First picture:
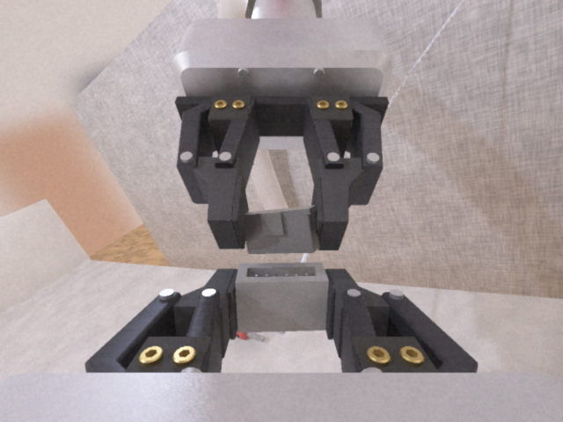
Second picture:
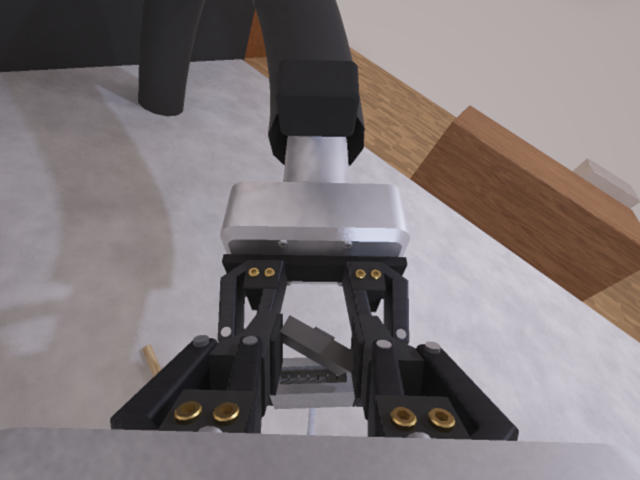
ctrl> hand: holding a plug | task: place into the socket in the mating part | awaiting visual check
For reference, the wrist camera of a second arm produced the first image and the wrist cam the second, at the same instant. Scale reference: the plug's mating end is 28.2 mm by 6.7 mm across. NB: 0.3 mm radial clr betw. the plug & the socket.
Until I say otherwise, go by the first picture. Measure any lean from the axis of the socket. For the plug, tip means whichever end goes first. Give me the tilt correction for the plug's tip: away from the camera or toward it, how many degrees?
Away from the camera, 11°

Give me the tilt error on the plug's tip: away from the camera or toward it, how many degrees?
Toward the camera, 11°

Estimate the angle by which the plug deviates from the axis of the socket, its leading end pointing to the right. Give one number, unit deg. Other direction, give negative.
10

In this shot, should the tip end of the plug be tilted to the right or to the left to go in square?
It should be tilted to the left.

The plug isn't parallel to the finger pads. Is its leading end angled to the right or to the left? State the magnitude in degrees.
10° right

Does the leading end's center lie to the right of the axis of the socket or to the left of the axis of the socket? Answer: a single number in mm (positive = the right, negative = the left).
0.4

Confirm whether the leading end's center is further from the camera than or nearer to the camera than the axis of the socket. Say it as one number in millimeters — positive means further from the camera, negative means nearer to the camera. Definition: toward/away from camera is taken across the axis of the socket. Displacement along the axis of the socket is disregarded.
-5.4

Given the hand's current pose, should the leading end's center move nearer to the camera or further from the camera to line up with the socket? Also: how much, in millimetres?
5.4 mm further

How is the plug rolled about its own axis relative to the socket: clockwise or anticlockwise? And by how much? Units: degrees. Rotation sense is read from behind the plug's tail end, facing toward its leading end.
28° clockwise

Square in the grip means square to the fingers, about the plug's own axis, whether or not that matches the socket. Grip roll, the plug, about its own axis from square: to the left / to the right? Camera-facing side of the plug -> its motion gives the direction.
Left

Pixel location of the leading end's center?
(282, 251)

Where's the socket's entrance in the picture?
(281, 271)

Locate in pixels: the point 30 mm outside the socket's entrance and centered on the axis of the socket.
(281, 202)

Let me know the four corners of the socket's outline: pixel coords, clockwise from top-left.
(247, 267), (314, 266), (317, 275), (246, 277)

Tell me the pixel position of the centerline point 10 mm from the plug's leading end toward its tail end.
(278, 225)

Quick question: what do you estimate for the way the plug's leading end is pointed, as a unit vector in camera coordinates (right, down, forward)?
[0.16, 0.98, 0.13]

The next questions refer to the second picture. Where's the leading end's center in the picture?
(312, 350)

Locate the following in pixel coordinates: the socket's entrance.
(313, 374)

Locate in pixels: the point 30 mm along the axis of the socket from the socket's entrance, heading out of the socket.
(313, 346)

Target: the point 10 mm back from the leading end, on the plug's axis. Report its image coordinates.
(316, 346)

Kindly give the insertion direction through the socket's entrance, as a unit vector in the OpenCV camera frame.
[-0.02, 0.66, 0.75]

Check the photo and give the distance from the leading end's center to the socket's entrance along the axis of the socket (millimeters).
12.3

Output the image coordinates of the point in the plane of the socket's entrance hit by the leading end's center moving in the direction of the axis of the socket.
(312, 361)

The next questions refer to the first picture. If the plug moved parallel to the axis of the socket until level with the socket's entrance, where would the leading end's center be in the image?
(282, 279)

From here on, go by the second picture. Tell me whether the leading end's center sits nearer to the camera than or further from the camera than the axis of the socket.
Further

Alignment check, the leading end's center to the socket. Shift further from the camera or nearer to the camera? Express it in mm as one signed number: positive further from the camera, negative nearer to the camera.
-5.4

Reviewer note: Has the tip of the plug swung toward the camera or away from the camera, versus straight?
The tip has swung 11° away from the camera.
